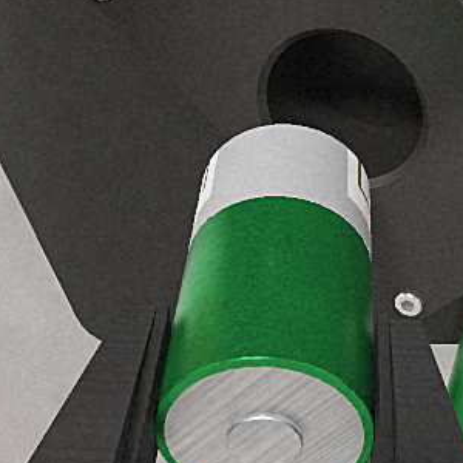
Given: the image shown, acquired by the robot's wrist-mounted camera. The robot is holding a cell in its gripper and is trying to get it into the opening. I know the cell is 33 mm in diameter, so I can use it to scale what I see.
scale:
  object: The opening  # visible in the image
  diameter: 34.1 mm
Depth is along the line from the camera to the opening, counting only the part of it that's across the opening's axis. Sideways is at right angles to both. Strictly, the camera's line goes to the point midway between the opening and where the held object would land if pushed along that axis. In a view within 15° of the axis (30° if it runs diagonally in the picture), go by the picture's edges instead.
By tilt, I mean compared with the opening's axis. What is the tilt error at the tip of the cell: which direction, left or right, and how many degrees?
Left, 17°
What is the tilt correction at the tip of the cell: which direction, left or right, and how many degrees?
Right, 17°
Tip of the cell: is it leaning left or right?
Left.
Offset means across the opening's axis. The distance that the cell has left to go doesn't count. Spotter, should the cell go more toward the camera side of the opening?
Yes
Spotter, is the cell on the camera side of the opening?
No
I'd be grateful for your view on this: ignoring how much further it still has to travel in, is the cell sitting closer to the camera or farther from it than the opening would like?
farther
